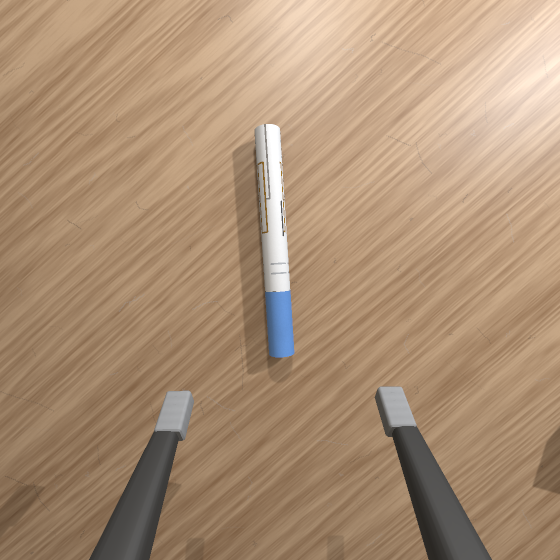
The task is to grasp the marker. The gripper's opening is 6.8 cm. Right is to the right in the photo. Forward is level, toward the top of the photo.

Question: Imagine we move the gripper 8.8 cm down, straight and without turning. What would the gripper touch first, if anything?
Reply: The table

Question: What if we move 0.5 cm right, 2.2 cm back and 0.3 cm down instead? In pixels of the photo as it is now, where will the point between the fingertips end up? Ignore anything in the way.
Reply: [297, 446]

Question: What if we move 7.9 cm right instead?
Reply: [495, 394]
